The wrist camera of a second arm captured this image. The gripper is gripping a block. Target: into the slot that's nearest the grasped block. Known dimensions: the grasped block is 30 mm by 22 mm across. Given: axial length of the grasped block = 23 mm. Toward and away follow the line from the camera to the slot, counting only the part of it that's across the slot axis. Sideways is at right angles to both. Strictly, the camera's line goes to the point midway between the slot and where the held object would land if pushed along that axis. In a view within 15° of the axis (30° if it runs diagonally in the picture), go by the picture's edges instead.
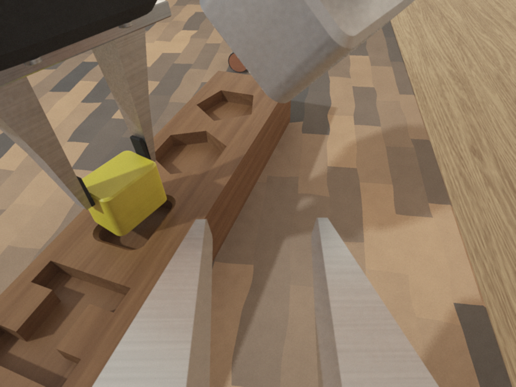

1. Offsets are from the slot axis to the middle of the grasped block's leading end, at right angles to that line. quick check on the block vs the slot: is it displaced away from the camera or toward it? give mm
away from the camera, 3.3 mm

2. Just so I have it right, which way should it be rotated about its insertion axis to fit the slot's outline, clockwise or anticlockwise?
Anticlockwise

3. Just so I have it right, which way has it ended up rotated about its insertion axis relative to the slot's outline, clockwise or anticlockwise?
Clockwise

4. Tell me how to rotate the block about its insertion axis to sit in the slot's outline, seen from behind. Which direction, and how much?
Counterclockwise, 14.4 degrees
